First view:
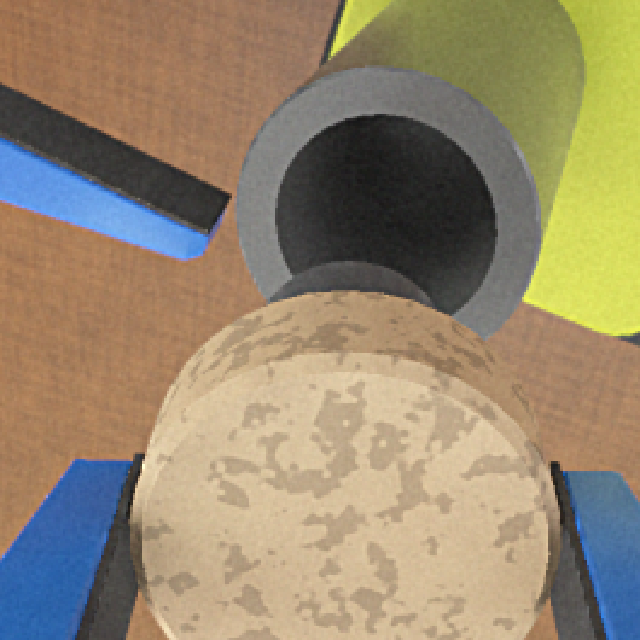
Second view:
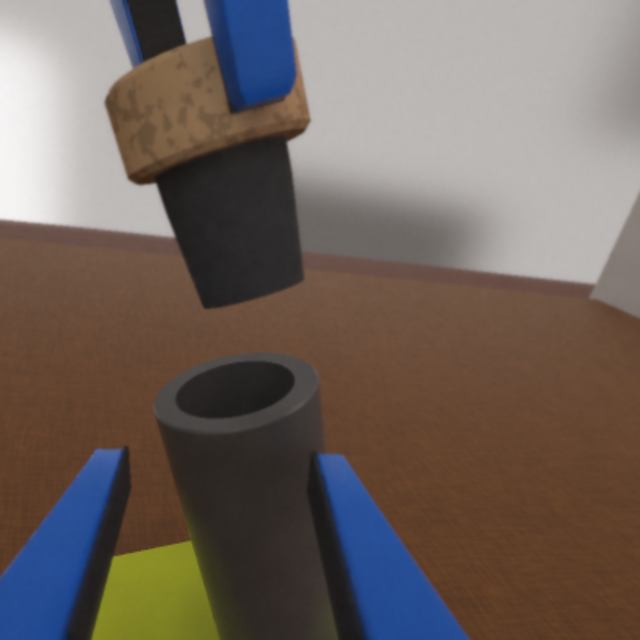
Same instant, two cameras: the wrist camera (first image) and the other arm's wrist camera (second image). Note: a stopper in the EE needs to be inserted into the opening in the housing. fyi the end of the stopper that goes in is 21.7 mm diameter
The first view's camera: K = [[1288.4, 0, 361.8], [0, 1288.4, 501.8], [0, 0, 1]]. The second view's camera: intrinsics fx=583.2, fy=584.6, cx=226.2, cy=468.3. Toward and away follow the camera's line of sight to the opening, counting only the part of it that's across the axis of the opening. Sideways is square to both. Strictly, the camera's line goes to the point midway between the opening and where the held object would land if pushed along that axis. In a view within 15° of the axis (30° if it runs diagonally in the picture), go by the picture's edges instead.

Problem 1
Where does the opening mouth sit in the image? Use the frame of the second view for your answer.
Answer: [234, 387]

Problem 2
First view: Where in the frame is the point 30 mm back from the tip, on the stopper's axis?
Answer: [346, 525]

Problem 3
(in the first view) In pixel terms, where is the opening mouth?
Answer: [384, 228]

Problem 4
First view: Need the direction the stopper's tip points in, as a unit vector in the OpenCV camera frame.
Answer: [0.00, -0.51, 0.86]

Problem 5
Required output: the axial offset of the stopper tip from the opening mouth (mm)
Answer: 16 mm

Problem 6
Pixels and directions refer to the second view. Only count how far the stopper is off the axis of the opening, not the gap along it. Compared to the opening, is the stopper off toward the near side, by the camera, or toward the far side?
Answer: Toward the far side, 3 mm.

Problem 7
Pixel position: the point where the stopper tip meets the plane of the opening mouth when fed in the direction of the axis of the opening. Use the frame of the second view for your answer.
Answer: [266, 375]

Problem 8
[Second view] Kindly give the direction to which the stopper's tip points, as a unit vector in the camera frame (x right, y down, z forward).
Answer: [0.27, 0.89, 0.37]

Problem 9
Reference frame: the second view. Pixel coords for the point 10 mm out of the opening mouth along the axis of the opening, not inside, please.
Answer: [224, 337]

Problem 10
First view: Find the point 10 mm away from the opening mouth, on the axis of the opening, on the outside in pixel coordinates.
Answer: [363, 262]

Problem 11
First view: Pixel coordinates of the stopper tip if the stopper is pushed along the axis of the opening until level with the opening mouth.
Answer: [383, 292]

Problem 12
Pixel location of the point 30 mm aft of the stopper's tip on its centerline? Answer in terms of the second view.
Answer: [204, 99]

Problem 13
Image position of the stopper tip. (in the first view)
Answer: [350, 355]

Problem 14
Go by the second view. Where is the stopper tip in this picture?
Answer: [253, 292]

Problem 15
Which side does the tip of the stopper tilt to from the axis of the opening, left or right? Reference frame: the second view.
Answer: Right

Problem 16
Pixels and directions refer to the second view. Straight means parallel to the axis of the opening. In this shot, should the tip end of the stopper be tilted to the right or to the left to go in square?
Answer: It should be tilted to the left.

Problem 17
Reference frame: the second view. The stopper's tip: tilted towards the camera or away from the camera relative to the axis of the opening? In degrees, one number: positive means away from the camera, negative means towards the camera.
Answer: -11

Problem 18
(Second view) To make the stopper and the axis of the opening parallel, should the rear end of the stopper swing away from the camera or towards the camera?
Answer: Towards

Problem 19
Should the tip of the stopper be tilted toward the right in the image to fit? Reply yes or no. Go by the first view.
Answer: yes

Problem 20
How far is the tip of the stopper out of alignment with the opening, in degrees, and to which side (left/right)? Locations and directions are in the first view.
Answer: 11 degrees, left
